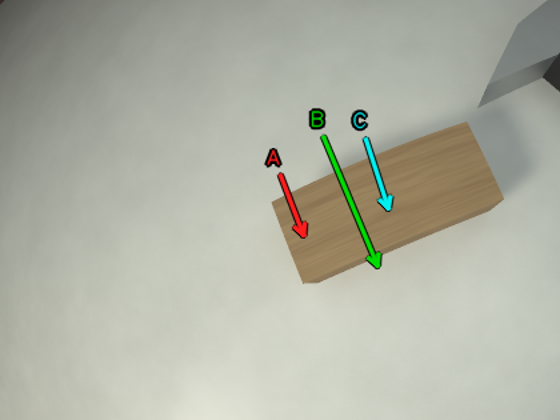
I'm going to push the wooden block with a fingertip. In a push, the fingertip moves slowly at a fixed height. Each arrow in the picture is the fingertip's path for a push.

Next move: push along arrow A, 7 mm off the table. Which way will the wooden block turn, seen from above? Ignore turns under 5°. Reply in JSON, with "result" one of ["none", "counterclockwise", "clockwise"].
{"result": "counterclockwise"}

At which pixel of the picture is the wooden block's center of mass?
(387, 204)

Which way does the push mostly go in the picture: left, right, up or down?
down
